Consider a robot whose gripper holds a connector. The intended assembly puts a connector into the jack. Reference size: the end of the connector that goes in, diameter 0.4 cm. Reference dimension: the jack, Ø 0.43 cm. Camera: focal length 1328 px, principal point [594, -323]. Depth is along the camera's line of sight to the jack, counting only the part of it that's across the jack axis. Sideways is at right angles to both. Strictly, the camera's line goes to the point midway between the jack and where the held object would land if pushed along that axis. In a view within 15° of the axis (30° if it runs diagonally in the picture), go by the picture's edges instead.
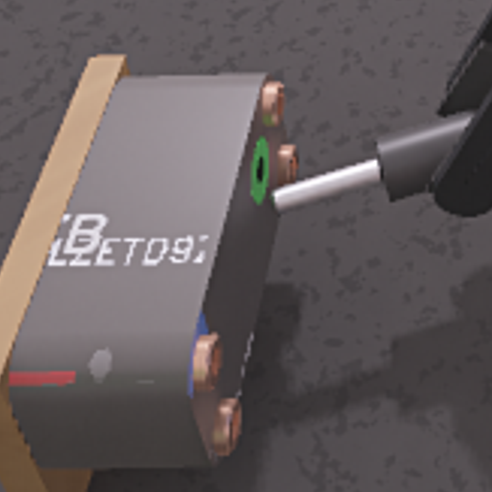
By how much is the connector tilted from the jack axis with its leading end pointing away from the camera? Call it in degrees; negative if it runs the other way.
-11

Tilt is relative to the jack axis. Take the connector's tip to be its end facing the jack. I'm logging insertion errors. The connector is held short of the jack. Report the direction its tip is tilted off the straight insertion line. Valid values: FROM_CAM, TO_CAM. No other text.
TO_CAM

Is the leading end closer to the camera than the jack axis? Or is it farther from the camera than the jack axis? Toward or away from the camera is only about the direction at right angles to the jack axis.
Farther

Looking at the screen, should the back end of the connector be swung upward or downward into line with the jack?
downward

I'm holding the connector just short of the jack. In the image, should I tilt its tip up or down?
Up
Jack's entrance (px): [260, 170]
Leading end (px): [272, 203]
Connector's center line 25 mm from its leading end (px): [424, 157]
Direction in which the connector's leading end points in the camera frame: [-0.95, 0.21, -0.25]
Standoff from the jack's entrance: 2 mm
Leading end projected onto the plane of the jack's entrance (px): [262, 204]
